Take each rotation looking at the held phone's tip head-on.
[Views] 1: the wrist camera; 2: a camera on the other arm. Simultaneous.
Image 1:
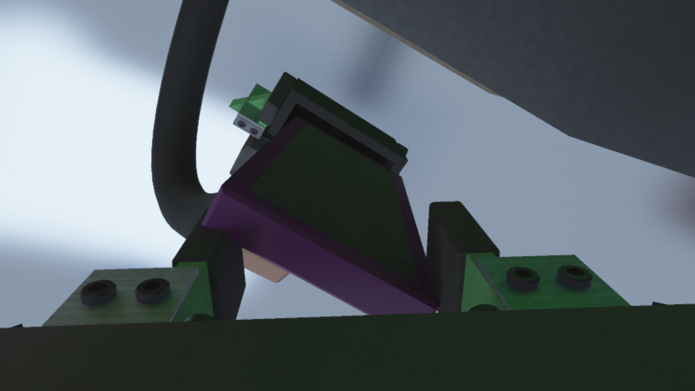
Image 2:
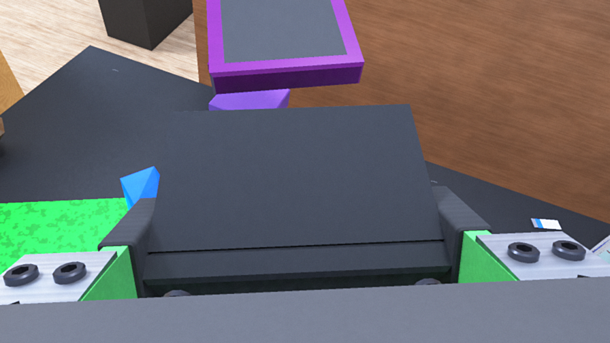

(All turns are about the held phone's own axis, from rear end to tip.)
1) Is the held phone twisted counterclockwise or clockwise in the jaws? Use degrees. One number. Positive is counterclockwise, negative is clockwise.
+31
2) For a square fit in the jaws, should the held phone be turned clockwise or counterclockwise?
clockwise
